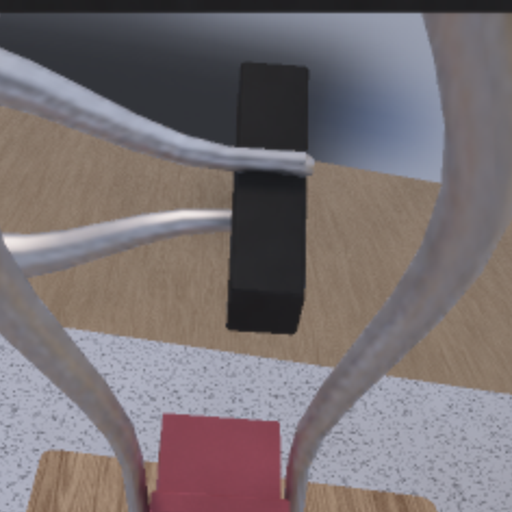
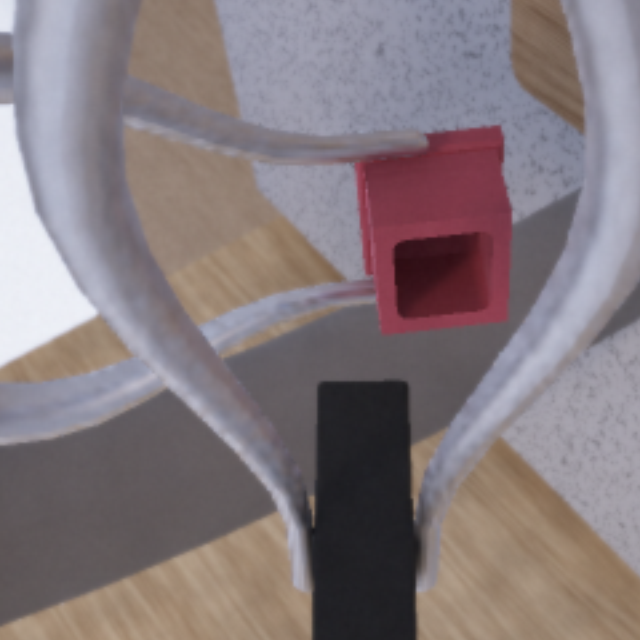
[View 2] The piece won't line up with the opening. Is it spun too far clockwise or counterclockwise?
It's spun 3° too far clockwise.
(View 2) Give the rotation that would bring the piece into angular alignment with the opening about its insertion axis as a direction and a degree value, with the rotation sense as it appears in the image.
anticlockwise 3 deg
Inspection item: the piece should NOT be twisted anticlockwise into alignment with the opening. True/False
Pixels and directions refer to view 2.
False
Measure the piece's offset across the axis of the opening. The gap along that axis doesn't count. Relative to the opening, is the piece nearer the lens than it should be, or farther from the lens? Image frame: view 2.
Farther
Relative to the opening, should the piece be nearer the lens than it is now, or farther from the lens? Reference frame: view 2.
Nearer
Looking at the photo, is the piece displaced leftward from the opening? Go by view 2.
Yes
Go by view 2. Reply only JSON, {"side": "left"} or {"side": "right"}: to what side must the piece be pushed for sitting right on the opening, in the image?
{"side": "right"}
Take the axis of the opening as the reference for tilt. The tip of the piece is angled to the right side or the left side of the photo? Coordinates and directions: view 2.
It is angled to the right side.
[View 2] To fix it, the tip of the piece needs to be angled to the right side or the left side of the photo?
It needs to be angled to the left side.
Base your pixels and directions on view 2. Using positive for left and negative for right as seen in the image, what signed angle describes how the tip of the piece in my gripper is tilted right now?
-5°
